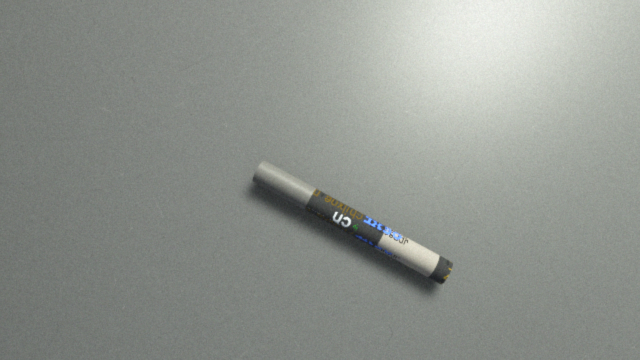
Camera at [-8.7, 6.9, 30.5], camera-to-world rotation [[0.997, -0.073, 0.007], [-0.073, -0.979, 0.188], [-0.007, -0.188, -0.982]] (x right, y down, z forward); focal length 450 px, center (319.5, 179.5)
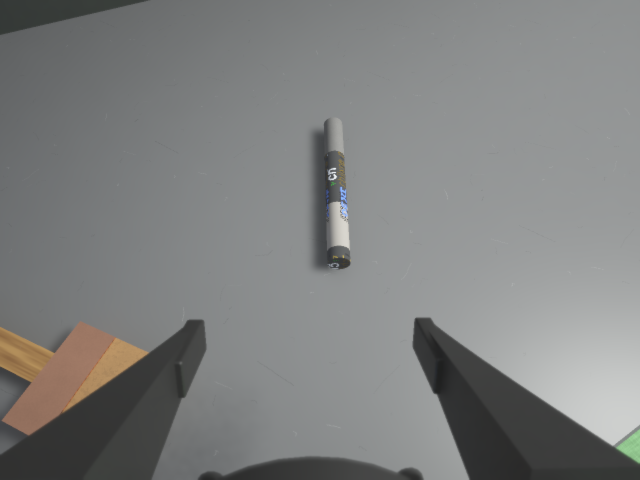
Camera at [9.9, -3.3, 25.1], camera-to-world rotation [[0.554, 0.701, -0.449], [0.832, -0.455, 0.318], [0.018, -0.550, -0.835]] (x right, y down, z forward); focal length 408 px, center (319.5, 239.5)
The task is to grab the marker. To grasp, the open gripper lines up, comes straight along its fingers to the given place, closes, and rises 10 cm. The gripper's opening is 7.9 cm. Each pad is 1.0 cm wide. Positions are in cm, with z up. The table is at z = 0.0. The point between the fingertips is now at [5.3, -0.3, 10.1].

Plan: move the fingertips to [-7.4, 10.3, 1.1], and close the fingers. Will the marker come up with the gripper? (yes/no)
yes

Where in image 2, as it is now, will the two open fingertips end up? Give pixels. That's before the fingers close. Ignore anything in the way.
[285, 174] and [385, 174]

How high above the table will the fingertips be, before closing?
1.1 cm

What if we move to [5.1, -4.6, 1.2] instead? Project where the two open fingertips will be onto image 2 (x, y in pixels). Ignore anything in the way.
[166, 435] and [316, 432]

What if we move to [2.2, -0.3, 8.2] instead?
[185, 295] and [360, 293]

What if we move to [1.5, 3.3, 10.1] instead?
[245, 224] and [420, 223]

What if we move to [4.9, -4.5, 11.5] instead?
[69, 378] and [316, 375]

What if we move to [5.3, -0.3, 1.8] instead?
[238, 388] and [381, 386]

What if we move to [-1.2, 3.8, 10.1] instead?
[226, 182] and [390, 182]

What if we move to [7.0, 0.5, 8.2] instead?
[254, 375] and [447, 372]

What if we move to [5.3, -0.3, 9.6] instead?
[208, 339] and [410, 337]
